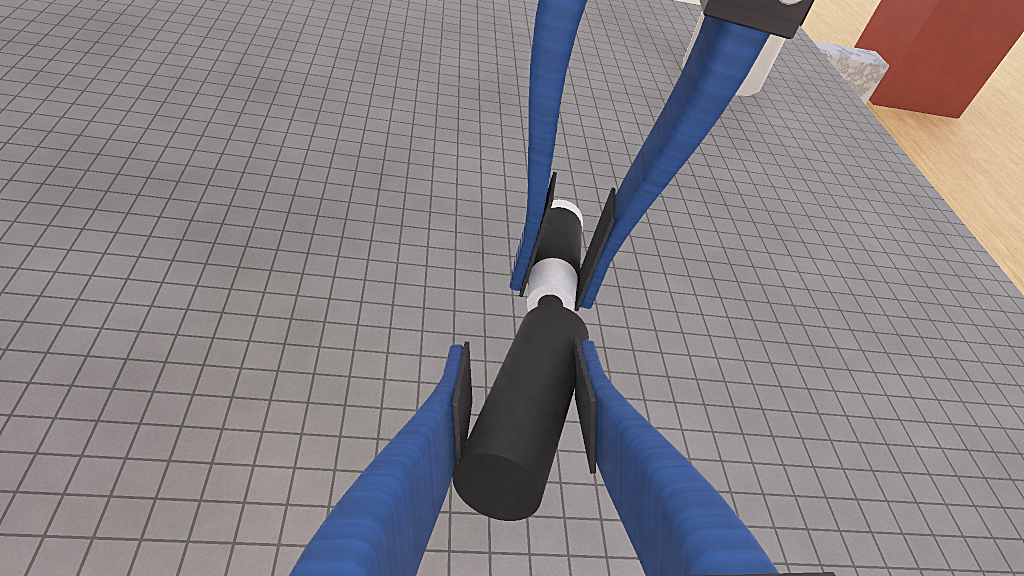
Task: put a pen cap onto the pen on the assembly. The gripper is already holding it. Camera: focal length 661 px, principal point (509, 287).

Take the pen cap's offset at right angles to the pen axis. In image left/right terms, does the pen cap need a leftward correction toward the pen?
Yes
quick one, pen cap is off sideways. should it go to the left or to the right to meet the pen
to the left
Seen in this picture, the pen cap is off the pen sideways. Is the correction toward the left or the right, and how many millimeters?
Toward the left, 1.8 mm
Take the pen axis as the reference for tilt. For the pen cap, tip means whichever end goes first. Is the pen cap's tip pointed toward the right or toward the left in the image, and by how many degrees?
Toward the right, 9.1°
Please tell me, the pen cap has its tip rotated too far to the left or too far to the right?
Too far to the right.
